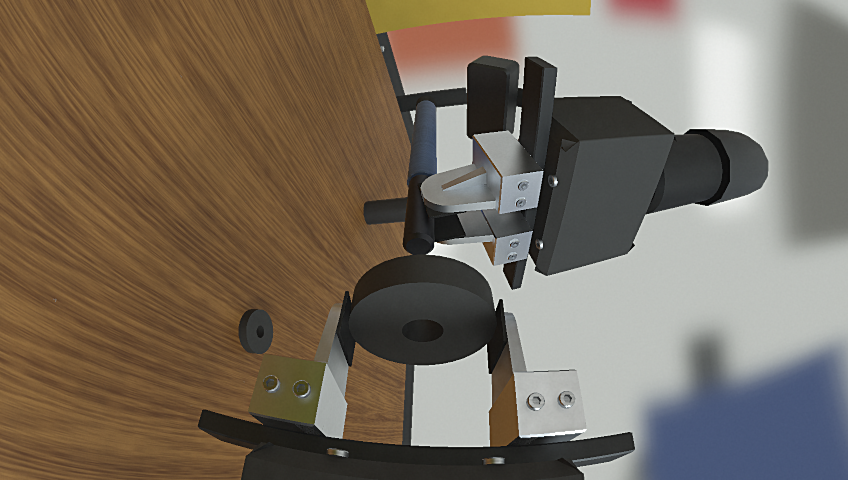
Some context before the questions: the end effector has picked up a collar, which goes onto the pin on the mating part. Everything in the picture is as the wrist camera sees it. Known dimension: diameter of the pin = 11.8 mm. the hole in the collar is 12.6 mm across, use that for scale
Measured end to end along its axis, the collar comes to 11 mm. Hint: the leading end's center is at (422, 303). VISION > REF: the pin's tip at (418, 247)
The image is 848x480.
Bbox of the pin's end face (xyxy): [406, 238, 430, 255]
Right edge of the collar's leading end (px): (491, 304)
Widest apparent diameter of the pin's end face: 25 px
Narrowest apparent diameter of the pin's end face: 17 px
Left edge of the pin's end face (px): (406, 246)
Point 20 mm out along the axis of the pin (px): (416, 290)
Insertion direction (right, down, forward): [0.03, -0.69, 0.72]
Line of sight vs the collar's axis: 52.1 degrees
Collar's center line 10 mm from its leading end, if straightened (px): (421, 330)
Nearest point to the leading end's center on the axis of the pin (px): (415, 300)
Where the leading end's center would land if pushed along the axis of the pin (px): (424, 250)

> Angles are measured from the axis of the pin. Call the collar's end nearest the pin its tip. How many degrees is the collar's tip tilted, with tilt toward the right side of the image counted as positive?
-1.6°

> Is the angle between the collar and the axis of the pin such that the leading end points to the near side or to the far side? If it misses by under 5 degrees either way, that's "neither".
neither

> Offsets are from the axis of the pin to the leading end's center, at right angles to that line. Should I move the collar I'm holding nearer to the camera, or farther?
I should move it nearer.

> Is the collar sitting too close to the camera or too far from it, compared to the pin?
Too far
